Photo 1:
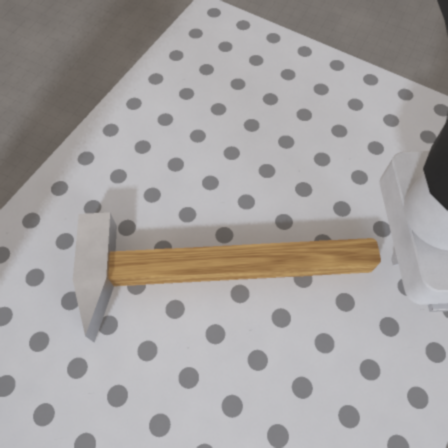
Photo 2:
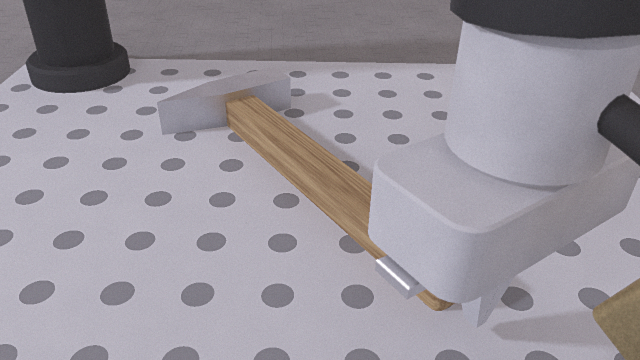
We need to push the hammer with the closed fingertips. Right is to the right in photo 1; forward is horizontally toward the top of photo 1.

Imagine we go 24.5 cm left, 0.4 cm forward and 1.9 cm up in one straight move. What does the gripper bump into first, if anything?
The hammer
